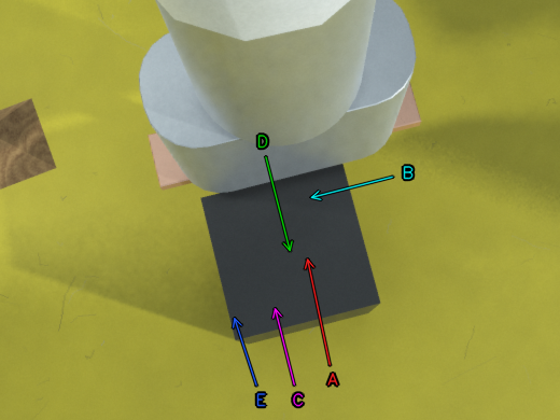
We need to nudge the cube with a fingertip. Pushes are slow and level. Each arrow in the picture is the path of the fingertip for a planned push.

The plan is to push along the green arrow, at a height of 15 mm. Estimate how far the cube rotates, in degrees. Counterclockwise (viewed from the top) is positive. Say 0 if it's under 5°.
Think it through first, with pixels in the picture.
The push goes from [265, 156] to [289, 250].
In the picture, it goes mostly down.
The center of mass is at [291, 260]. Projected to the push's height, it's at [292, 265].
The push's line passes through the center of mass.
Pushing down, through the center of mass, slides it with almost no turn.
Answer: 0
